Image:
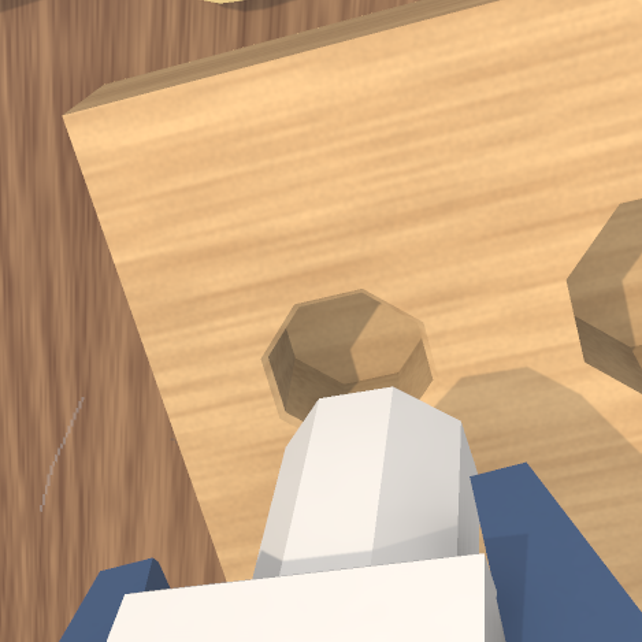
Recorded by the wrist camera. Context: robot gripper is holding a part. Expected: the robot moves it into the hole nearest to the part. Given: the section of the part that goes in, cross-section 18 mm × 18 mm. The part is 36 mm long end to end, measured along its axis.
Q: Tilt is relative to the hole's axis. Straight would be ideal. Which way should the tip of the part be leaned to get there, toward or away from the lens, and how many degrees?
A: Away from the lens, 10°
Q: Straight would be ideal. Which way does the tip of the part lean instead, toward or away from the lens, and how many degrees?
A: Toward the lens, 10°
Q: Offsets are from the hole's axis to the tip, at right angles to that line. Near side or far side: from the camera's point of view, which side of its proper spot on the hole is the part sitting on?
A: Near side
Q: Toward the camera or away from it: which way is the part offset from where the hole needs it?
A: Toward
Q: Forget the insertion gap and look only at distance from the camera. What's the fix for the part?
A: Move it away from the camera.
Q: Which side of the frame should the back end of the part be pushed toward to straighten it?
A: Right
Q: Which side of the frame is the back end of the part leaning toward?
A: Left
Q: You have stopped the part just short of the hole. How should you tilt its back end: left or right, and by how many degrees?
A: Right, 5°
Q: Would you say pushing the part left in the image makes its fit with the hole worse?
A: No
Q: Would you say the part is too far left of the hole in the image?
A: No
